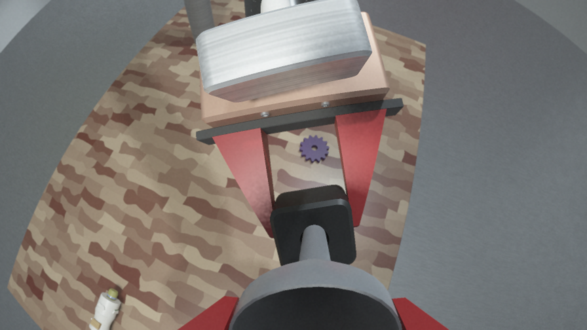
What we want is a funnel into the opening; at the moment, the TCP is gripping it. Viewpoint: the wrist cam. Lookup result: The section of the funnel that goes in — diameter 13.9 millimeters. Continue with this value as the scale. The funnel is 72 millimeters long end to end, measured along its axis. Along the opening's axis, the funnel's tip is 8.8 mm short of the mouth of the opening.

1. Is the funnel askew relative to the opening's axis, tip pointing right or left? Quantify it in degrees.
right, 0.4°

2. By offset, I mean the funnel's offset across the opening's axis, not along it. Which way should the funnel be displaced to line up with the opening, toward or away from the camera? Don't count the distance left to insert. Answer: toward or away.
away

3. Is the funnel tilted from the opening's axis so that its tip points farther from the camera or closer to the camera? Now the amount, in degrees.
farther, 0.2°

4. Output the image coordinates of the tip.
[314, 235]

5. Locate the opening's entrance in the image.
[314, 240]

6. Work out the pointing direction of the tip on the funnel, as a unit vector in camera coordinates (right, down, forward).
[0.06, -0.21, 0.98]

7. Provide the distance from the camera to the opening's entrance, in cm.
14.8 cm

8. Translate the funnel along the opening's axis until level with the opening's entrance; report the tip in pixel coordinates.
[314, 227]

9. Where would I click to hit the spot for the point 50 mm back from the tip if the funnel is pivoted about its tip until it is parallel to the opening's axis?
[316, 301]
